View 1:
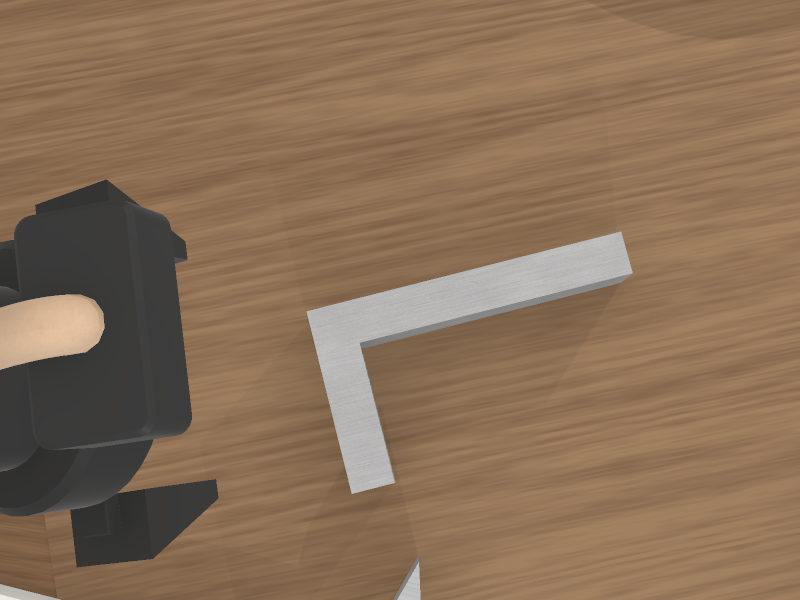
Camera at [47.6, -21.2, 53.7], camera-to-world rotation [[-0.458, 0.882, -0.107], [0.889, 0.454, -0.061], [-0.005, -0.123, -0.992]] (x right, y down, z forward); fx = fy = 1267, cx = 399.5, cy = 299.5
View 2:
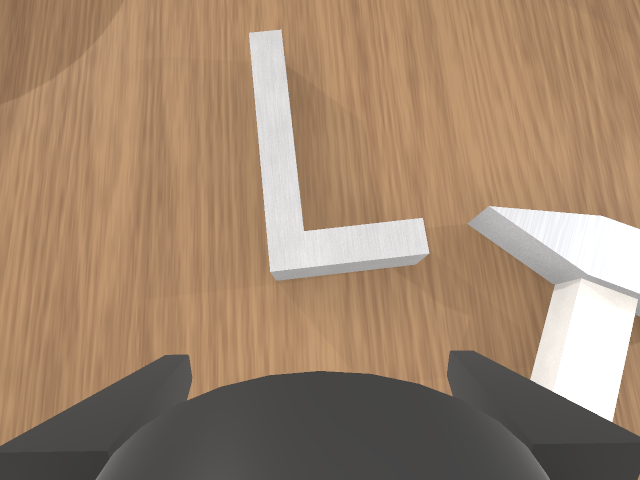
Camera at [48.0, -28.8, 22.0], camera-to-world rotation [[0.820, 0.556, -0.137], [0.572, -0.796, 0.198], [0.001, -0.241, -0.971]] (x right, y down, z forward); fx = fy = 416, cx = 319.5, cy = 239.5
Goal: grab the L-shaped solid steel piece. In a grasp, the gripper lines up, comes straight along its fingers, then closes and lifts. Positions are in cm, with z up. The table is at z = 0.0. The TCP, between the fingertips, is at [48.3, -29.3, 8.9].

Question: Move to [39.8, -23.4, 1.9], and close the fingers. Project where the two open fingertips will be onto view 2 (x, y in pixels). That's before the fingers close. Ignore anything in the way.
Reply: [176, 165] and [325, 163]

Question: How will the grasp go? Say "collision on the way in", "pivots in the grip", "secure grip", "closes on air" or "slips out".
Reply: secure grip

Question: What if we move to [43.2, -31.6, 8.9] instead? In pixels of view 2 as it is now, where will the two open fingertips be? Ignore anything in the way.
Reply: [14, 331] and [267, 327]

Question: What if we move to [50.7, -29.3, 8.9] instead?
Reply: [252, 413] and [516, 409]

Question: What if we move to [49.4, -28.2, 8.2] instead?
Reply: [245, 356] and [488, 352]
